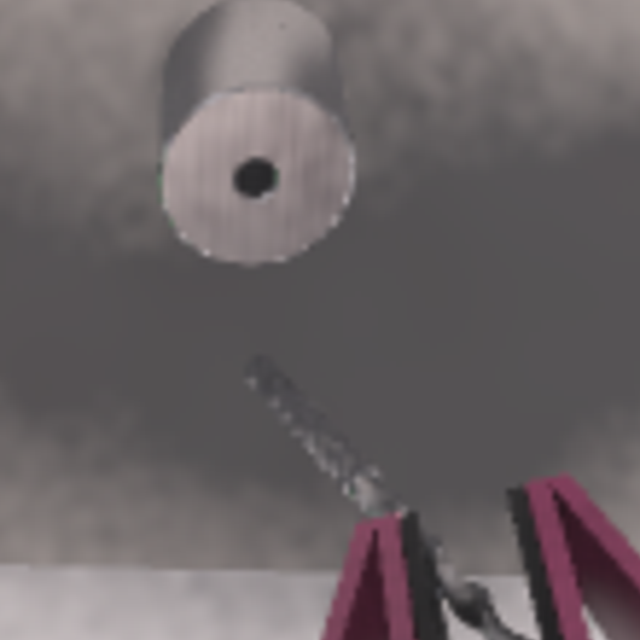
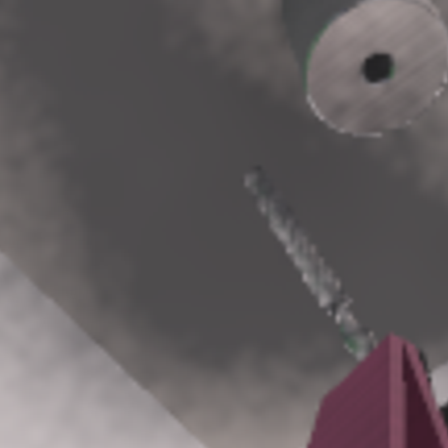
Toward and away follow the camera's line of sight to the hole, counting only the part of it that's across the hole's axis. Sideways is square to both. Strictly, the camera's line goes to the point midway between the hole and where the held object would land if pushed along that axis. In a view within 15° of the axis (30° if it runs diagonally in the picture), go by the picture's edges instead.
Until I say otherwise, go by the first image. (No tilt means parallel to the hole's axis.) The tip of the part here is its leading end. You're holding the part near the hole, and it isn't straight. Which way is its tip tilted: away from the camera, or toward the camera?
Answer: away
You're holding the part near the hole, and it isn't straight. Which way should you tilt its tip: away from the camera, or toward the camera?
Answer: toward
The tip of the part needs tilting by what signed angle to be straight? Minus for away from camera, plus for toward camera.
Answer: +5°
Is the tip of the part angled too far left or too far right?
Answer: Too far left
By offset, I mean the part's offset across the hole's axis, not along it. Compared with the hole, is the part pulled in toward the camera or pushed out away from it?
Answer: Pushed out
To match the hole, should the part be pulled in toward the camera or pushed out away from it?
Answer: Pulled in
